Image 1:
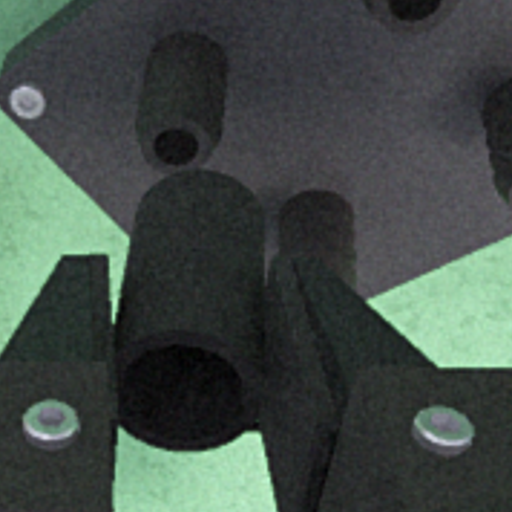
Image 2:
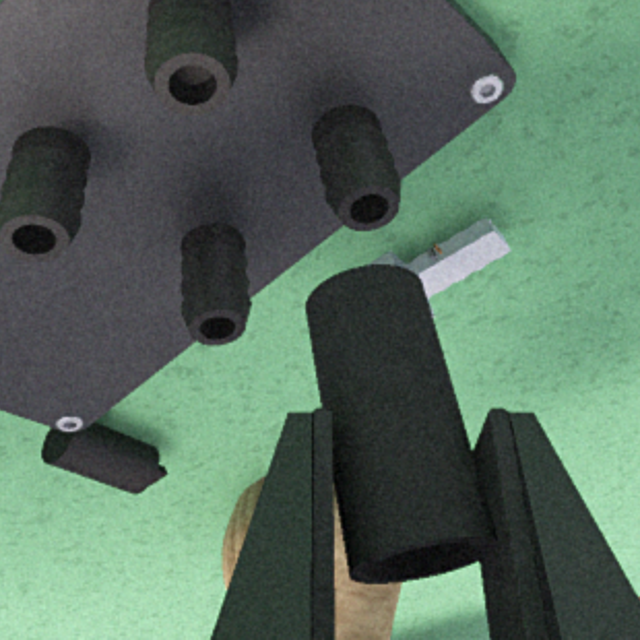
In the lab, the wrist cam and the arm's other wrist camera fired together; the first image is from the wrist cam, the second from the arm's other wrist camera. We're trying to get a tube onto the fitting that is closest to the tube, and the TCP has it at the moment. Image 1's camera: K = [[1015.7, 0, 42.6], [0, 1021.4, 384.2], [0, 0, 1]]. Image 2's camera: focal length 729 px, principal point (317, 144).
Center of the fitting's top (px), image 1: (176, 147)
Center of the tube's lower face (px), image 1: (198, 226)
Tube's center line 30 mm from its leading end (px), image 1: (183, 376)
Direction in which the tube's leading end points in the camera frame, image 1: [0.17, -0.64, 0.75]
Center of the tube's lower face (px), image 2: (364, 297)
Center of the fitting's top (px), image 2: (369, 209)
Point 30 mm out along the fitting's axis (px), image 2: (418, 374)
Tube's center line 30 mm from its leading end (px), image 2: (418, 532)
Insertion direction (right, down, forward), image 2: [-0.15, -0.61, 0.77]
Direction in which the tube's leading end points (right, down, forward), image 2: [-0.16, -0.73, 0.67]
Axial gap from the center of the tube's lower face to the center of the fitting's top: 16.7 mm
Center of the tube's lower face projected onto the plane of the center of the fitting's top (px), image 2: (342, 213)
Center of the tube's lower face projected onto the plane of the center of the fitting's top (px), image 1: (206, 147)

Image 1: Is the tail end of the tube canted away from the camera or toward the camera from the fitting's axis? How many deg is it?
Toward, 9°

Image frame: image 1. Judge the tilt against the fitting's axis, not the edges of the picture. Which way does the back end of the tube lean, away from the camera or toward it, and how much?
Toward the camera, 9 degrees.

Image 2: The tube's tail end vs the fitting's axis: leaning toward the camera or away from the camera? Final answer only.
Away

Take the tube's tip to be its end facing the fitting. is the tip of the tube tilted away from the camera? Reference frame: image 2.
no
